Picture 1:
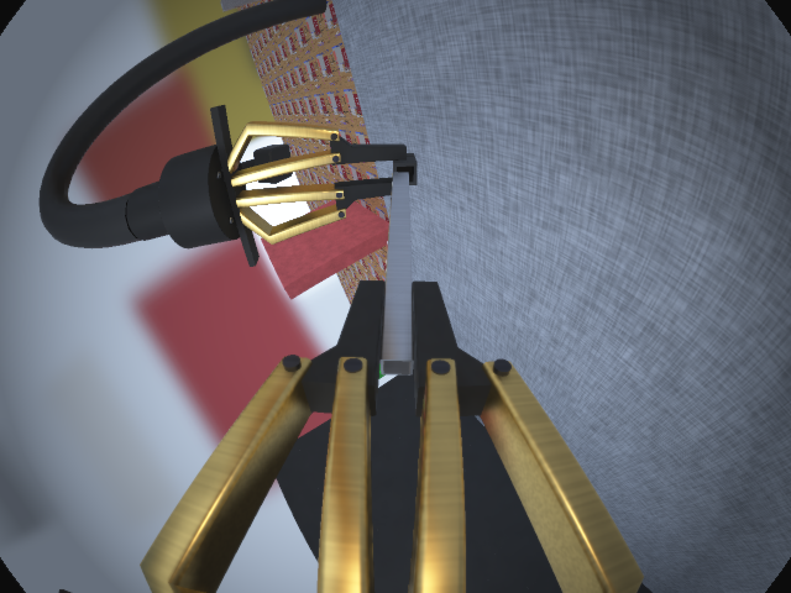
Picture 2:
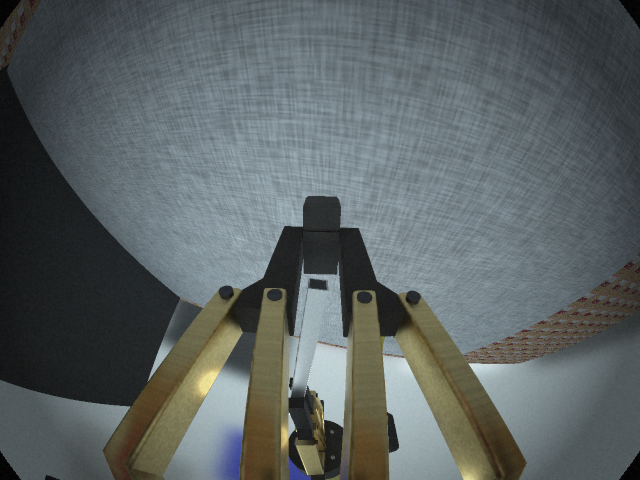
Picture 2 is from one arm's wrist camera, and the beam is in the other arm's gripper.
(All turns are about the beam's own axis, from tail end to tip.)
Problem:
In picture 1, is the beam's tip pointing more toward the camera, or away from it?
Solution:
Away
